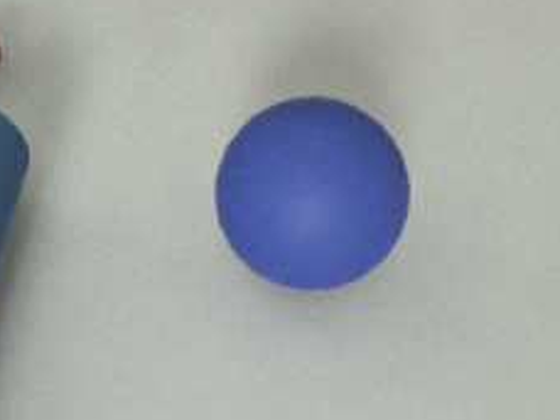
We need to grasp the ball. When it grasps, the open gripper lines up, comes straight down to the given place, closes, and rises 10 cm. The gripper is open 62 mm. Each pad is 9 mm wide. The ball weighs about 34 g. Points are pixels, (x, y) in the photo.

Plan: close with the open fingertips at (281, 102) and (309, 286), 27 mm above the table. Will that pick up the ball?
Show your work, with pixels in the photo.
Way in: clear.
The fingers overlap it by 21 mm from their tips.
Width at the pads: 46 mm
Once gripped, the pads press on it about 10° from head-on.
Weight: about 34 g
Center of mass: (311, 194), 5 mm horizontally from the middle of where it's gripped
The pads can hold that.
Answer: Yes.
